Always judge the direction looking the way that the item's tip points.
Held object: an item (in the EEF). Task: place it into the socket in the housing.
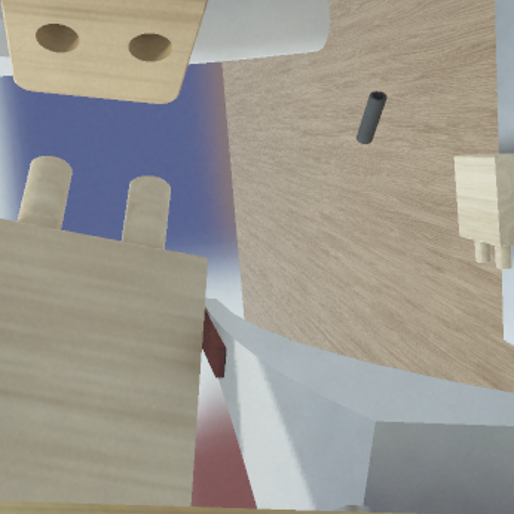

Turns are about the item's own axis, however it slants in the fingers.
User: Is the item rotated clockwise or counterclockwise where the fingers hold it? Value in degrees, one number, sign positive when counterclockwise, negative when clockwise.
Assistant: -5
